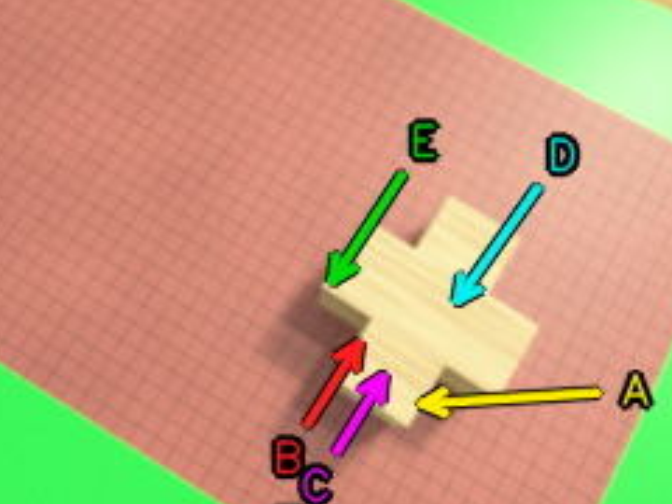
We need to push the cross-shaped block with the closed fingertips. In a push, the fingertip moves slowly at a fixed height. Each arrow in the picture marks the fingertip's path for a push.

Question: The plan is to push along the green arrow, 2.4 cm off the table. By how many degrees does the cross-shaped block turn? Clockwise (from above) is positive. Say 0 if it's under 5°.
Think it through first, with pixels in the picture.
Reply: The push goes from [402, 174] to [332, 280].
In the picture, it goes mostly down.
The center of mass is at [420, 313]. Projected to the push's height, it's at [424, 310].
The push's line passes left of the center of mass.
Pushing down, left of the center of mass, turns it counterclockwise.
Answer: -42
